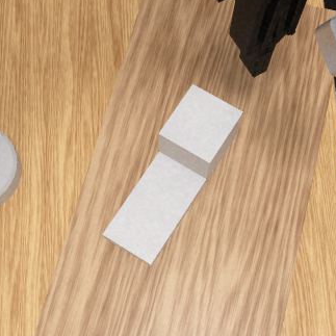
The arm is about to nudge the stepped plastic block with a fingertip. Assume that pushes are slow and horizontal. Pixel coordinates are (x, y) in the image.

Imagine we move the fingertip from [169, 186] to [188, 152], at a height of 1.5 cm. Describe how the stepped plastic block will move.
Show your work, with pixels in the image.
In the image, it goes mostly up.
The center of mass is at [186, 156].
The push's line passes through the center of mass.
Pushing up, through the center of mass, slides it with almost no turn.
Answer: It slides along with almost no turn.
